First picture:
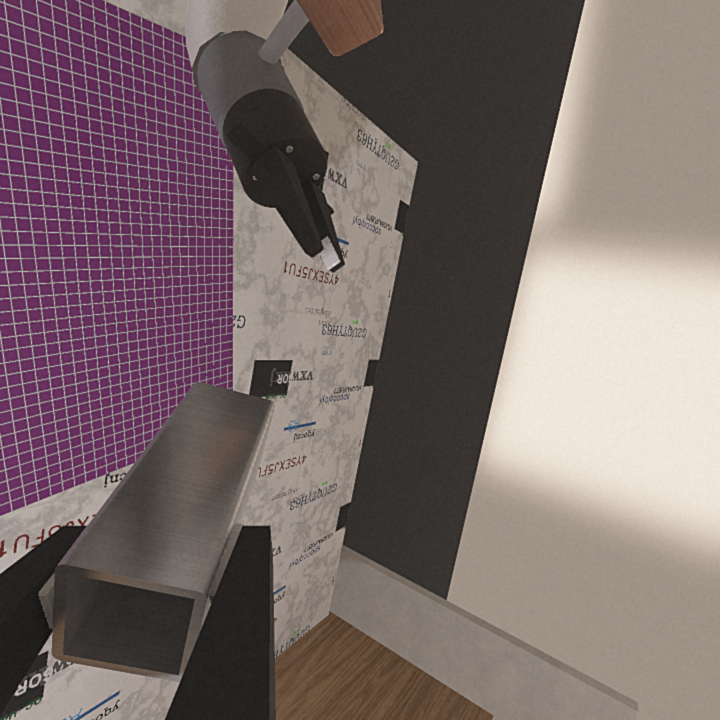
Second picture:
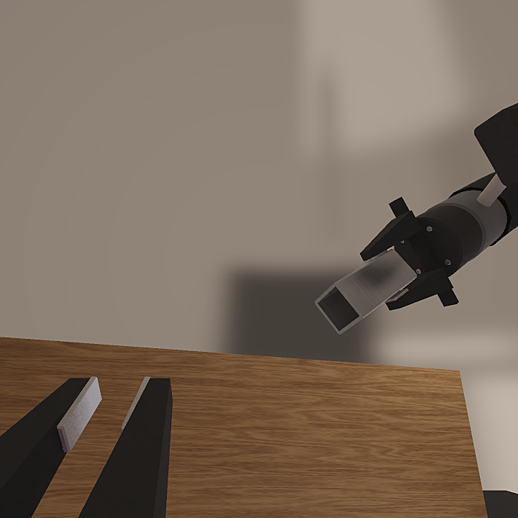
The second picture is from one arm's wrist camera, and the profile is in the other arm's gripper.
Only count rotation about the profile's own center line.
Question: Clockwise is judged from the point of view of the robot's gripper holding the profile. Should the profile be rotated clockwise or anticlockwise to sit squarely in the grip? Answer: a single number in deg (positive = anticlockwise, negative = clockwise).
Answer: +16

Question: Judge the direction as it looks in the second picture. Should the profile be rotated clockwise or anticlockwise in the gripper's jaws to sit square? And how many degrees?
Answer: Clockwise, 16 degrees
